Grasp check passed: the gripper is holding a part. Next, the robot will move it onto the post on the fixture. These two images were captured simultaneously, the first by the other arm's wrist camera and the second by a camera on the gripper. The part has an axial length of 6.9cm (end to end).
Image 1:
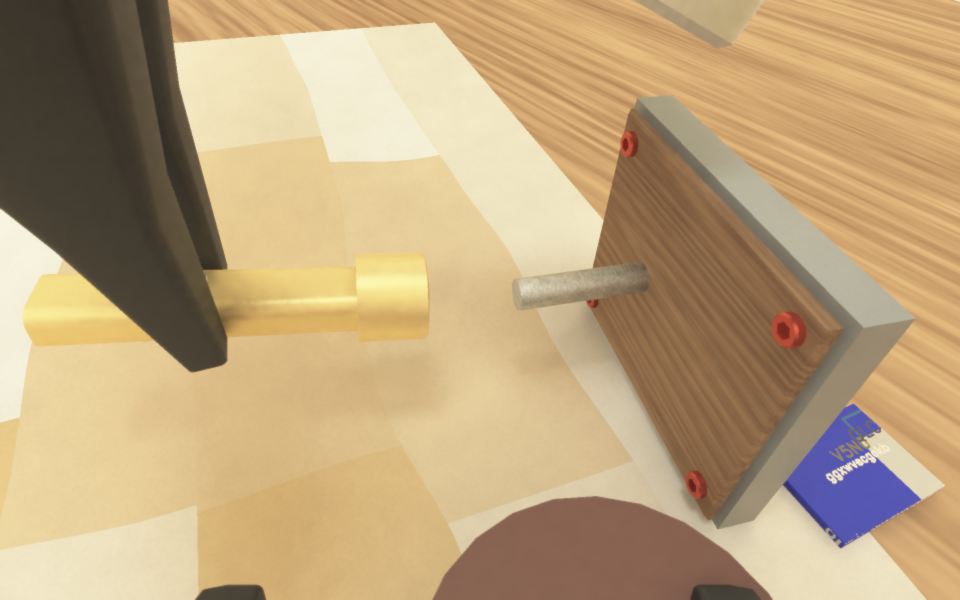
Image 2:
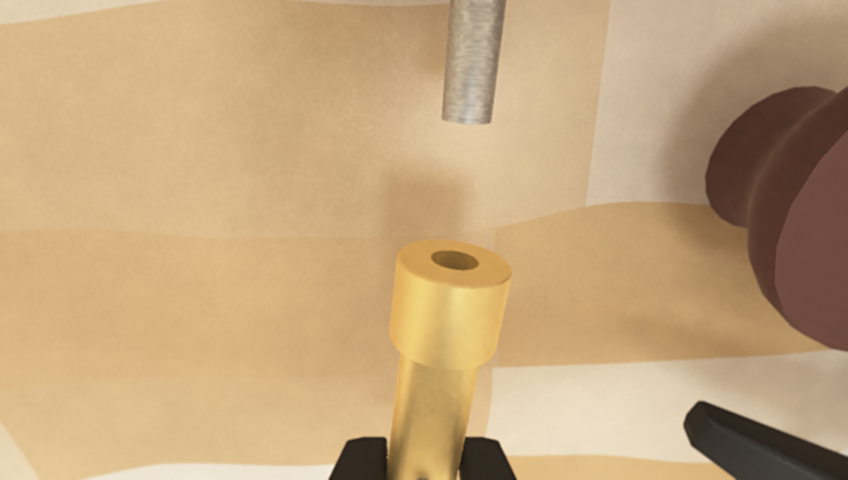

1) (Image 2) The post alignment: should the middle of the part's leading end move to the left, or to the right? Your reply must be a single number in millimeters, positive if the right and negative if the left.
0
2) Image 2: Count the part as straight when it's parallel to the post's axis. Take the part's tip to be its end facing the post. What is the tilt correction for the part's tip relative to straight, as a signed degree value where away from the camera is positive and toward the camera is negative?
-5°
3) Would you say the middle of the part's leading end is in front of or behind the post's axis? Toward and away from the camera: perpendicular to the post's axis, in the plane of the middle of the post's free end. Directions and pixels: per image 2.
in front
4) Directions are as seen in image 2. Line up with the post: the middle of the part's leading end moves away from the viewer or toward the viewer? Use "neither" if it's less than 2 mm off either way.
away
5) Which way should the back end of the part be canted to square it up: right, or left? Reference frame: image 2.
It should be canted right.
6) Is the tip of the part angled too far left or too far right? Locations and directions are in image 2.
Too far right
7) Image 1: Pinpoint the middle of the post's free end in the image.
[516, 294]
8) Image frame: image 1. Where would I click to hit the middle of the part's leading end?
[424, 295]
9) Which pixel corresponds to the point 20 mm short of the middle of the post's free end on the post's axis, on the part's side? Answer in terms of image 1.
[425, 307]
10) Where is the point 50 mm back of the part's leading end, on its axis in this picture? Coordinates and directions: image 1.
[156, 305]
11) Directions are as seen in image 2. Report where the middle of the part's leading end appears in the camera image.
[454, 259]
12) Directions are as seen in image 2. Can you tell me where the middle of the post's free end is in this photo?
[466, 120]
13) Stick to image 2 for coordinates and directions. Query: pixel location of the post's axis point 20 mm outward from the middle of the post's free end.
[453, 249]
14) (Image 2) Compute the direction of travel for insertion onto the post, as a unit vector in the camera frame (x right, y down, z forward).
[0.06, -0.91, -0.42]
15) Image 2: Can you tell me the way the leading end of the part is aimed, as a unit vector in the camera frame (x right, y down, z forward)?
[0.12, -0.93, -0.35]
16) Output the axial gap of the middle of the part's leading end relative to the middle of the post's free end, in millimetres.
20 mm
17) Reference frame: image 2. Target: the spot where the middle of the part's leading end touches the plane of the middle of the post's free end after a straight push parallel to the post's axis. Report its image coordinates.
[468, 124]
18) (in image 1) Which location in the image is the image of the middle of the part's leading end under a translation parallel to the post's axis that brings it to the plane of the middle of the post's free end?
[518, 282]
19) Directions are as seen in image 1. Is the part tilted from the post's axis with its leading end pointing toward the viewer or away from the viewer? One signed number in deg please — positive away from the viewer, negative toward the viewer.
1
